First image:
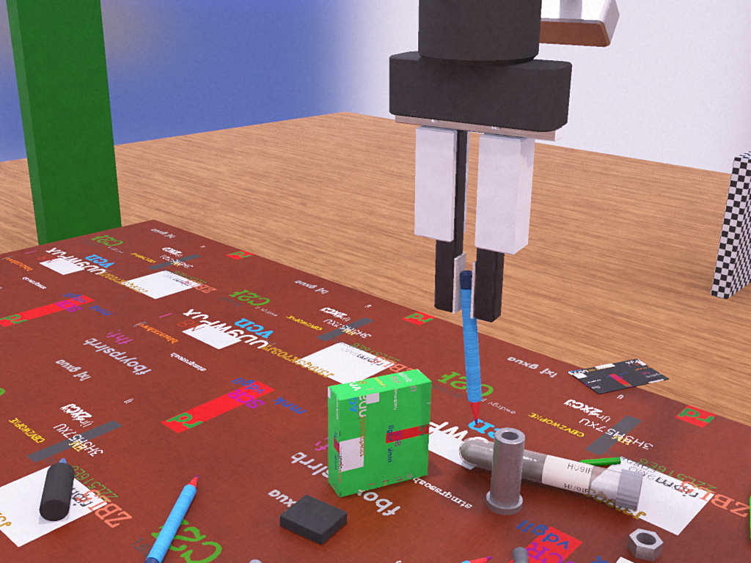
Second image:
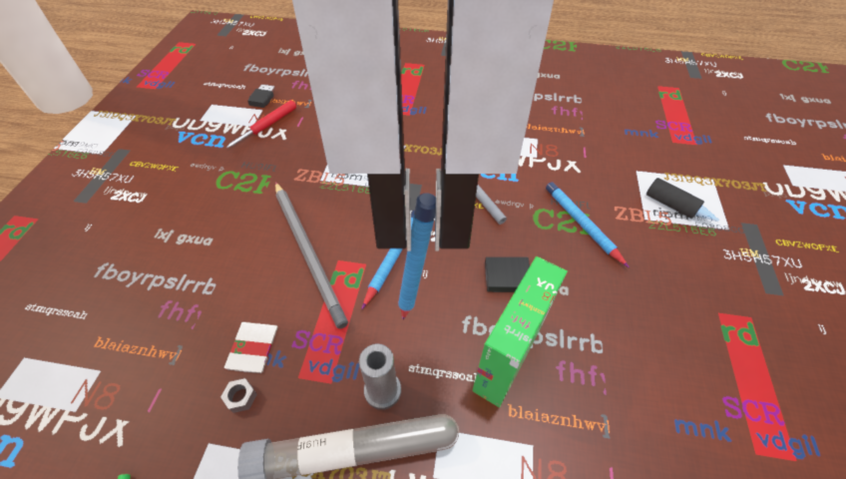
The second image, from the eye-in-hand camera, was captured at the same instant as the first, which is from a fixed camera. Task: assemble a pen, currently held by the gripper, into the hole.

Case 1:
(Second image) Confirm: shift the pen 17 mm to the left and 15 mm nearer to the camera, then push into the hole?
Not yet. Tilt the pen's top 7° to the left, pivoting on its bottom. Then make that move, and push it straight in.
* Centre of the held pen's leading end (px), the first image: (476, 424)
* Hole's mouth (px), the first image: (509, 435)
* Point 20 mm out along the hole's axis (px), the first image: (512, 405)
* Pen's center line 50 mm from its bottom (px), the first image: (471, 345)
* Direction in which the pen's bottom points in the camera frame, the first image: [0.09, 0.95, 0.28]
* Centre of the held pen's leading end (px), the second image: (403, 319)
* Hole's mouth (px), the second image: (376, 359)
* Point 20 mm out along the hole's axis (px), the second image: (372, 343)
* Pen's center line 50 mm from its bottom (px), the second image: (414, 266)
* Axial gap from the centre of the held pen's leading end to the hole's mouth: 11 mm
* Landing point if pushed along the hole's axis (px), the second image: (404, 328)
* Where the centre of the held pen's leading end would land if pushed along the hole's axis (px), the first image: (475, 441)
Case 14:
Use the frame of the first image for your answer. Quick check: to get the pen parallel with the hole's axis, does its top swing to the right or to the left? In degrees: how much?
Right, 7°
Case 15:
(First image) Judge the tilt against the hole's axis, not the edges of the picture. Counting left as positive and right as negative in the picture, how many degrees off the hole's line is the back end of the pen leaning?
7°
